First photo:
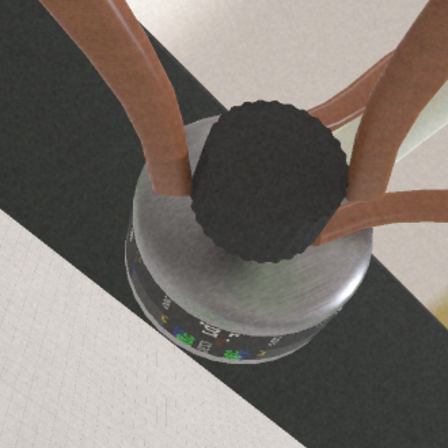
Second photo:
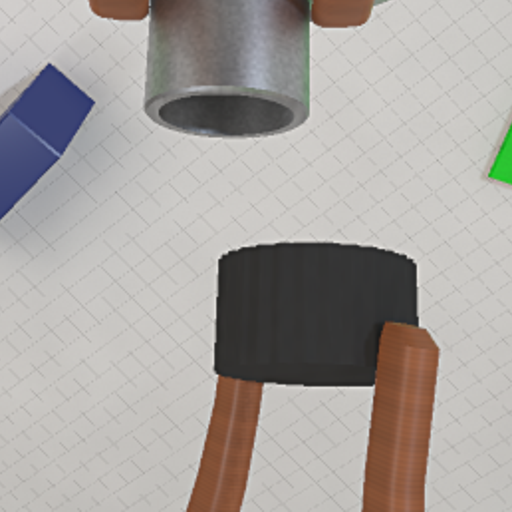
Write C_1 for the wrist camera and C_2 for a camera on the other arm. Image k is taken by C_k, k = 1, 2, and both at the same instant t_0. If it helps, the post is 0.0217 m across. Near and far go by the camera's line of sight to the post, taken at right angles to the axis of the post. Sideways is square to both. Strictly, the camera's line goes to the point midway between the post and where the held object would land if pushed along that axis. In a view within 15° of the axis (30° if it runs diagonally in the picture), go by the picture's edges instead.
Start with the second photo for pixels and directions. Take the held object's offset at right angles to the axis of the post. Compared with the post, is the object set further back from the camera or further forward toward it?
Further back
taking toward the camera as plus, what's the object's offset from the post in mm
-20 mm
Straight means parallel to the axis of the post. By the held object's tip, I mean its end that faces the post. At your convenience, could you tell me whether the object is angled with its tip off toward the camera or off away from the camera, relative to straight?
Away
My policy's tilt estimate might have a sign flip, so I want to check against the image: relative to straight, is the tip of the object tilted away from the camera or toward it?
The tip is tilted away from the camera.
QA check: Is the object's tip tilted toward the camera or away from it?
The tip is tilted 2° away from the camera.
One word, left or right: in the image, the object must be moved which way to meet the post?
left
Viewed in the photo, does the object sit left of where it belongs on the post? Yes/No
No
